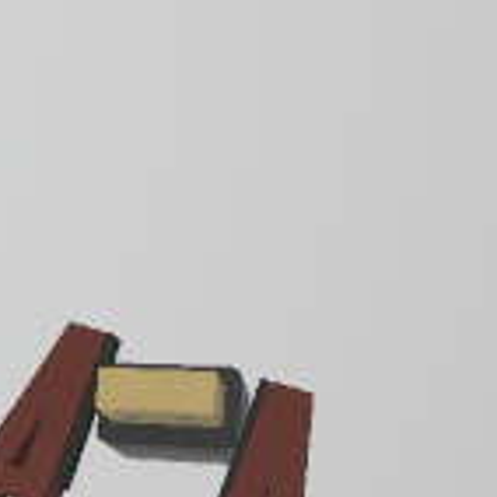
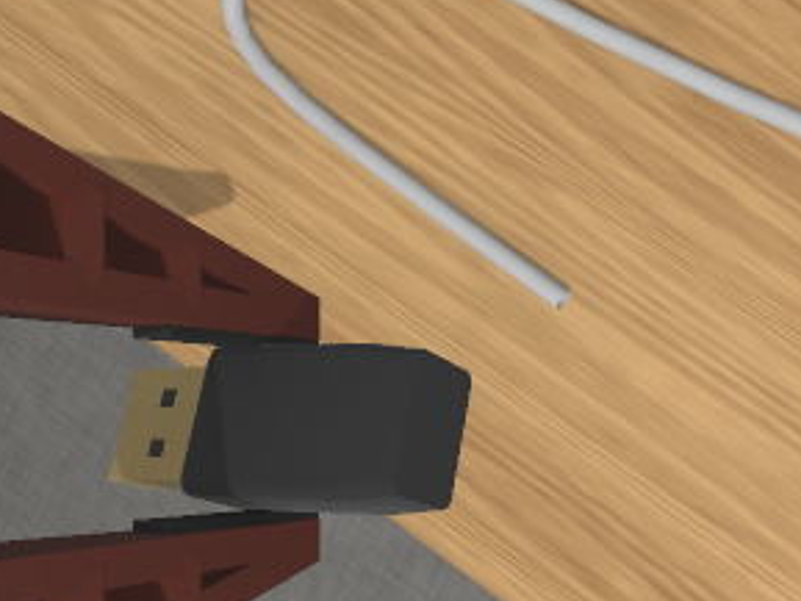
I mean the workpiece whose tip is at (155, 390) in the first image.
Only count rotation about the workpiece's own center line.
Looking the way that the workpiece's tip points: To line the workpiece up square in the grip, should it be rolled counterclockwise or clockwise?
Counterclockwise

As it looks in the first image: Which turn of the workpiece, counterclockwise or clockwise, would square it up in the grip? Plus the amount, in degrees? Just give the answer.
Clockwise, 15.2°
